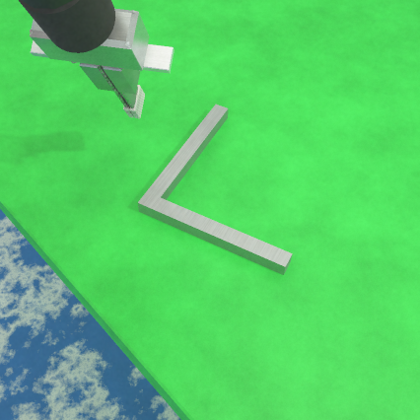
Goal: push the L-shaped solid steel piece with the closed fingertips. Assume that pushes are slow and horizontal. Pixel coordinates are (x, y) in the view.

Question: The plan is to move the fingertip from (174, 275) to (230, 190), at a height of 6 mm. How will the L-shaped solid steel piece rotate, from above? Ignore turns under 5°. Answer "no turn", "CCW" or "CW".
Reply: CCW
